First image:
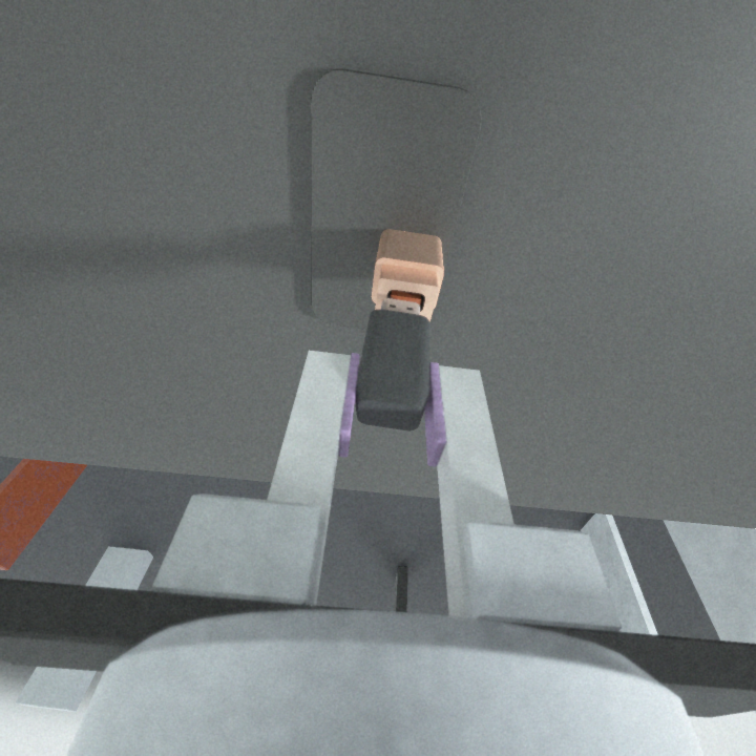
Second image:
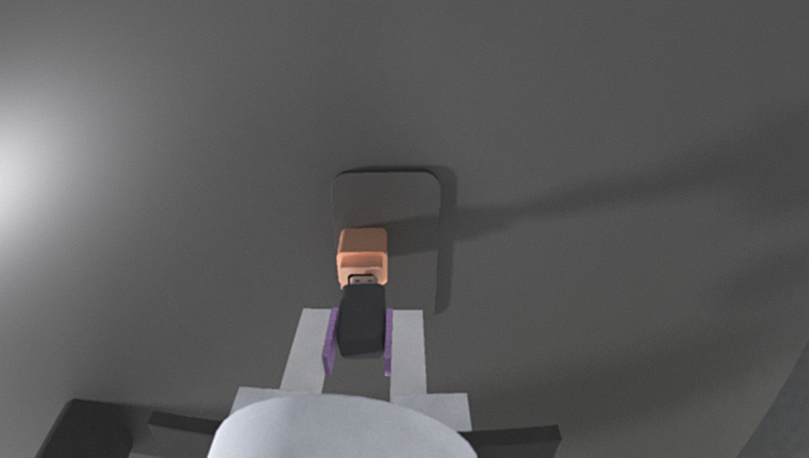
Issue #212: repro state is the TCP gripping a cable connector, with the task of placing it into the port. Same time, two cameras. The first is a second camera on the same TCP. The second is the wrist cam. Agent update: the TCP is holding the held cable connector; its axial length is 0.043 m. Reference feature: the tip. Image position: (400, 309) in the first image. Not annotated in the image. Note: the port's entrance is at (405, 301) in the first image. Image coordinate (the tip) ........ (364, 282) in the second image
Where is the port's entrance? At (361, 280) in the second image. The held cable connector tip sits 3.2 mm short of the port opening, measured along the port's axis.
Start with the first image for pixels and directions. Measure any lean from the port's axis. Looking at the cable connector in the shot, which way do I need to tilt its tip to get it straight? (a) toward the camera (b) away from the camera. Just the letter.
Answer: b
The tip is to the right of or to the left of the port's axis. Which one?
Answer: Left
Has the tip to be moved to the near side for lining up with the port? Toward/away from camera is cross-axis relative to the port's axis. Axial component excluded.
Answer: Yes
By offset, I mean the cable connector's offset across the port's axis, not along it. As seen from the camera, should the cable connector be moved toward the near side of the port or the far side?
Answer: near
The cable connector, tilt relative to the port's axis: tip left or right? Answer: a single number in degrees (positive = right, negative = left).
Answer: 1
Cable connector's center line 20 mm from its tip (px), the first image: (395, 351)
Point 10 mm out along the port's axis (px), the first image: (404, 319)
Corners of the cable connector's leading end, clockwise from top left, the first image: (382, 296), (421, 302), (416, 321), (380, 315)
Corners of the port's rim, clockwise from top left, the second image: (347, 273), (375, 273), (375, 287), (348, 287)
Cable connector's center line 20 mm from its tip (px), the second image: (363, 310)
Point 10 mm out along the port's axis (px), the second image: (360, 294)
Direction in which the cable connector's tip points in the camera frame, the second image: [-0.05, -0.43, 0.90]
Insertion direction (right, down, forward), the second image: [-0.04, -0.46, 0.89]
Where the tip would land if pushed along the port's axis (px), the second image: (364, 278)
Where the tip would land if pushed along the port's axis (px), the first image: (400, 303)
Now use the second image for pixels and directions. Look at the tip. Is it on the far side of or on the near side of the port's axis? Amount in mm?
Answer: 1.2 mm to the near side
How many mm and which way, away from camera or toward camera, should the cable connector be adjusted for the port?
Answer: 1.2 mm away from the camera.
